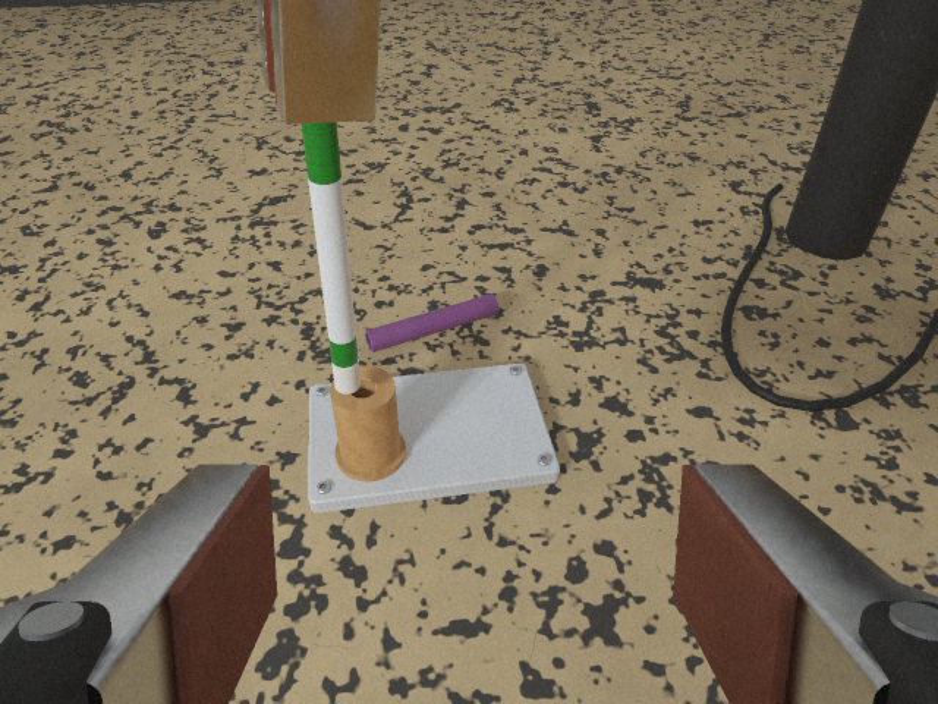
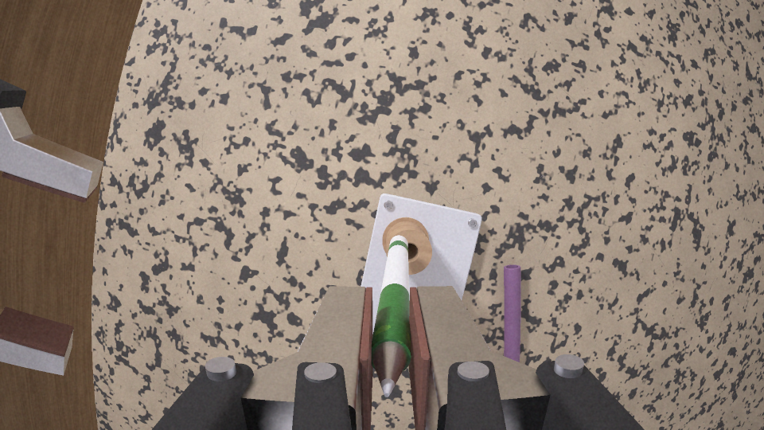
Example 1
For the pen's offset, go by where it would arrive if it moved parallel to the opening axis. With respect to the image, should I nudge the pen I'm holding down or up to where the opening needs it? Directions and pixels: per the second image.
down
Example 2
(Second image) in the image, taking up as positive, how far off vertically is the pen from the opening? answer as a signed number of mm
+6 mm
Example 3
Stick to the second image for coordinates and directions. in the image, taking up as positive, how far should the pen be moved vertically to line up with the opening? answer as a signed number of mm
-6 mm
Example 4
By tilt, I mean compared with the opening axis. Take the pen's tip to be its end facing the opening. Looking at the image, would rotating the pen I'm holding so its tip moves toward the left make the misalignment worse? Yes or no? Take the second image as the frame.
No
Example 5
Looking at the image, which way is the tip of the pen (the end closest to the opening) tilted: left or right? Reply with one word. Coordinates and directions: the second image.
right
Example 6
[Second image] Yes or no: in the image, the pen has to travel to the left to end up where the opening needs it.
No
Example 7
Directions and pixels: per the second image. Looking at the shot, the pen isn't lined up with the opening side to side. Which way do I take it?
Right
